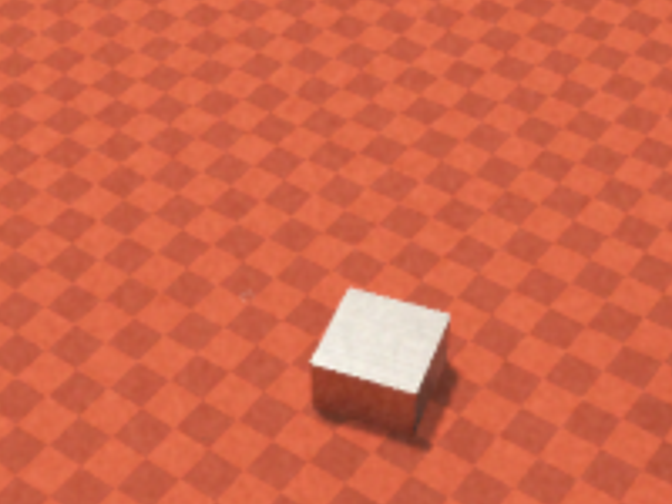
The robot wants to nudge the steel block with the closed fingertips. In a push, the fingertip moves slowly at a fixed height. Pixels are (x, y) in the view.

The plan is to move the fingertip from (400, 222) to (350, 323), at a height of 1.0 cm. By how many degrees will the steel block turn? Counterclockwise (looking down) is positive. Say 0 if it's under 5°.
31
